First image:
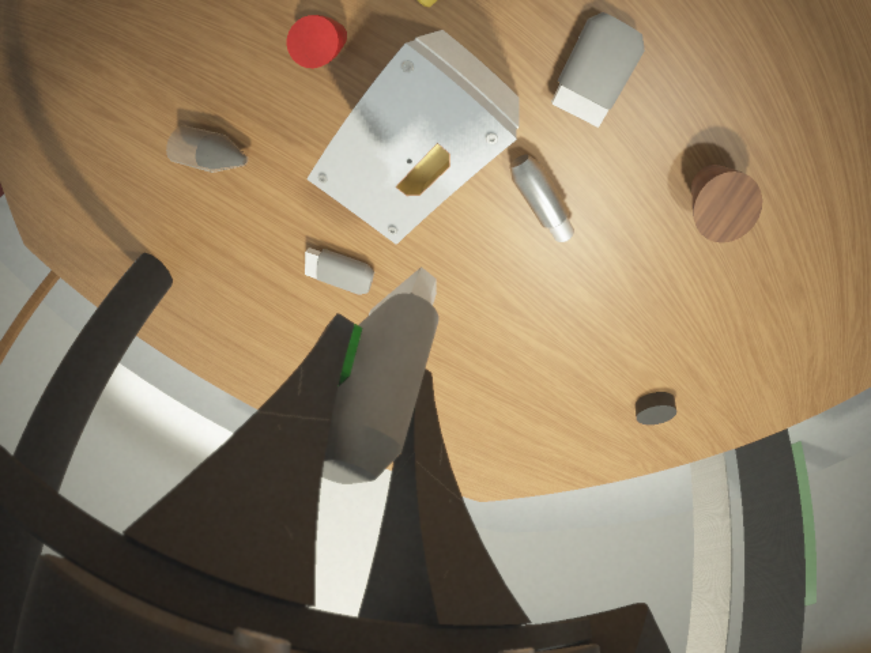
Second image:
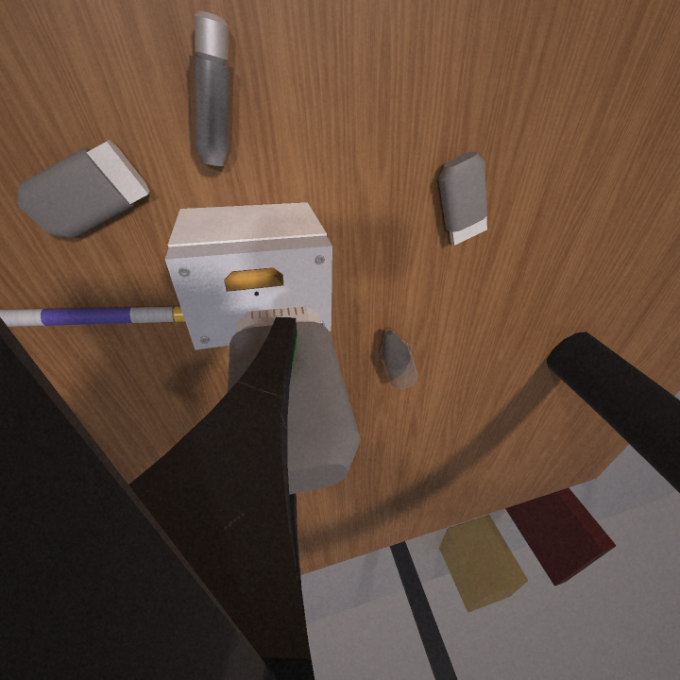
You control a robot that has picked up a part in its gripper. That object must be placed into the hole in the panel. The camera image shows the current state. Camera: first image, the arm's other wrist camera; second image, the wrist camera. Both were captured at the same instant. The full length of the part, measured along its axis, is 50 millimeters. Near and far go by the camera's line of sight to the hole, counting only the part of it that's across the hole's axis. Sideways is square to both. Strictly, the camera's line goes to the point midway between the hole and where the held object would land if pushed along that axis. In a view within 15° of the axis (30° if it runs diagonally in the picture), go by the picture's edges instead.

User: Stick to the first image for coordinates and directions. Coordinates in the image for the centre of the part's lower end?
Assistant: (405,298)
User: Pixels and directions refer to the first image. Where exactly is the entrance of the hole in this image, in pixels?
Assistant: (424,173)
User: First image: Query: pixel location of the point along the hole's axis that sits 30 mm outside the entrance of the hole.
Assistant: (401,219)
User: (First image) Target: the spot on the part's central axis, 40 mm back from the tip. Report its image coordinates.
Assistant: (355,430)
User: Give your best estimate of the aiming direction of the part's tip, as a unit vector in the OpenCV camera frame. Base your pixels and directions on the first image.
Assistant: [0.21, -0.72, 0.67]
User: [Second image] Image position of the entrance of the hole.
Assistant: (254,279)
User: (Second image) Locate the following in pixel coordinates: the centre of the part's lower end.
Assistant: (278,319)
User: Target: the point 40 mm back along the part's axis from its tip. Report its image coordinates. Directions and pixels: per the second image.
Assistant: (293,436)
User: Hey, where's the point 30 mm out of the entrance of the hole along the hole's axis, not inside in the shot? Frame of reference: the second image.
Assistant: (259,318)
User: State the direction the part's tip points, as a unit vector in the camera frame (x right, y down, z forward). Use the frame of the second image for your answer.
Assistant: [-0.21, -0.66, 0.72]
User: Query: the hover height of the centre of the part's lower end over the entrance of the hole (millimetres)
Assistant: 48.9 mm
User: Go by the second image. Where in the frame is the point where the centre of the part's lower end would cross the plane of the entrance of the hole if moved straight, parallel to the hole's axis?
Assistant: (264,251)
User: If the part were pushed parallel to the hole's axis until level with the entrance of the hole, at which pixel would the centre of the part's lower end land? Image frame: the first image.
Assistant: (440,203)
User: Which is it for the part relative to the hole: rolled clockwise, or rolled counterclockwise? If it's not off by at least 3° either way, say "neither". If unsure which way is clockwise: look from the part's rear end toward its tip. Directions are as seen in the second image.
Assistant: neither
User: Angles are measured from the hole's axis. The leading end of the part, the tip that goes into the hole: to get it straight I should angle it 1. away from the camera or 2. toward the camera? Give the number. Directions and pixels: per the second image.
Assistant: 1
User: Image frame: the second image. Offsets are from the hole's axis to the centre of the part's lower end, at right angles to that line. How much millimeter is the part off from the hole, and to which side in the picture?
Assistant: 5.9 mm to the right
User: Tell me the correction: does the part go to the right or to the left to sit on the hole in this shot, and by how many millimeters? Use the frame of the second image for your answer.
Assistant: To the left, 5.9 millimeters
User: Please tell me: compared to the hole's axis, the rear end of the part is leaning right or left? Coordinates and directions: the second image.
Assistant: Left
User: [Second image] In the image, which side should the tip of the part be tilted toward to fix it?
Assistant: Left
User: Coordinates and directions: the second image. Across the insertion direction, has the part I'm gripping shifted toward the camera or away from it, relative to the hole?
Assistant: It has shifted toward the camera.
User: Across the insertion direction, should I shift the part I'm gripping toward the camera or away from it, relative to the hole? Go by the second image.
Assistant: I should shift it away from the camera.
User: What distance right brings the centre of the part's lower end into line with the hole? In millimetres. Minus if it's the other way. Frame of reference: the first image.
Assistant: -9.4
